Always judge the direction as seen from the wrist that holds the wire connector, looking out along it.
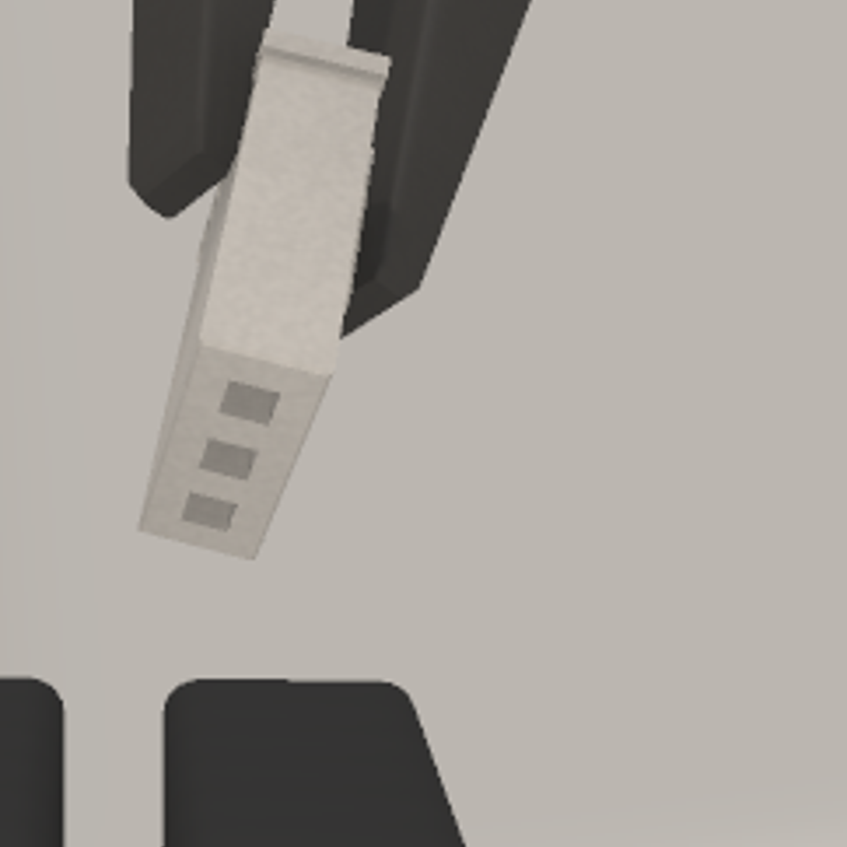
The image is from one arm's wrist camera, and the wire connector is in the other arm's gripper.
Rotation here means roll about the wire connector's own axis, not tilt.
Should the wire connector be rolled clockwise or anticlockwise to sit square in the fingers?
anticlockwise
